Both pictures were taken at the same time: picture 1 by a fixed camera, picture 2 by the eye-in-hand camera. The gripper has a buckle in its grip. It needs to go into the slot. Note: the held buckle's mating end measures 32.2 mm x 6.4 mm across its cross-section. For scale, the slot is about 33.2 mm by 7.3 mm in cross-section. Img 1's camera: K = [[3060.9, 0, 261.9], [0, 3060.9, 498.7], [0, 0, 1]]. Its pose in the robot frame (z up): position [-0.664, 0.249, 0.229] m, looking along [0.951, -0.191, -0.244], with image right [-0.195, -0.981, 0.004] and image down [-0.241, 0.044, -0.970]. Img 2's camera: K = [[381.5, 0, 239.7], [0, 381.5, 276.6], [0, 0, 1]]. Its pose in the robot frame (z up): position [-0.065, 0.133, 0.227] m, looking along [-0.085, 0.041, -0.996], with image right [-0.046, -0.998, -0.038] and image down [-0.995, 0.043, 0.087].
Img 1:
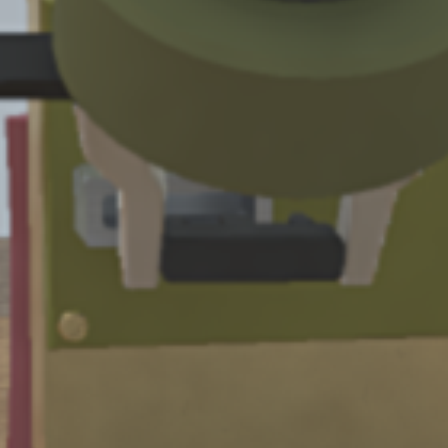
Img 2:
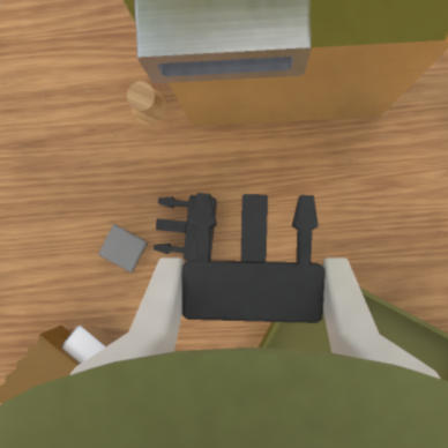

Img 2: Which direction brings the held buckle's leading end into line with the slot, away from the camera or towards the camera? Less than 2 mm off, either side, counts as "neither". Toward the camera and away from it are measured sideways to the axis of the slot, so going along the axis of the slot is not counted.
neither
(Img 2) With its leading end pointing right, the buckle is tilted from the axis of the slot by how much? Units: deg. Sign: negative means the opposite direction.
3.2
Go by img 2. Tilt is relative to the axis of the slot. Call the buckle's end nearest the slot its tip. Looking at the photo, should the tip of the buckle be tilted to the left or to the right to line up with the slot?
To the left.
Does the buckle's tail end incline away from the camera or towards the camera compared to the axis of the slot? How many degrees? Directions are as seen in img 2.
Away, 2.1°
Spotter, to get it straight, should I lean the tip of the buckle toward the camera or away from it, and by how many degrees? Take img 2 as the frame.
Away from the camera, 2.1°
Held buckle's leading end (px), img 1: x=234, y=228
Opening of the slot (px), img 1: x=179, y=210
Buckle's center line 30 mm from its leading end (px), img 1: x=252, y=258
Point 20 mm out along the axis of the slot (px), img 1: x=194, y=224
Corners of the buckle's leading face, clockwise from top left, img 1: x=164, y=214, x=304, y=212, x=304, y=243, x=164, y=244
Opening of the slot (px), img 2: x=225, y=67
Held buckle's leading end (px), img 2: x=254, y=195
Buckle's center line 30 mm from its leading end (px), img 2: x=252, y=311
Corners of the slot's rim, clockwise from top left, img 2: x=156, y=63, x=293, y=56, x=290, y=70, x=163, y=76
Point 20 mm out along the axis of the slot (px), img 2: x=228, y=149
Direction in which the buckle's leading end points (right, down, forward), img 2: [0.02, -0.99, -0.12]
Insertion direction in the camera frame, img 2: [-0.04, -1.00, -0.09]
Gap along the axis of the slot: 31.9 mm
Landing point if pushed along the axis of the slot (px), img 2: x=250, y=64
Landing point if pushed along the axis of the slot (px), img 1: x=208, y=205
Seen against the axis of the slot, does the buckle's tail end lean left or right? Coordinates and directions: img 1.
Left
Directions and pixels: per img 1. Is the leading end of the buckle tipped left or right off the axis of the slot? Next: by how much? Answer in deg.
Right, 3.3°
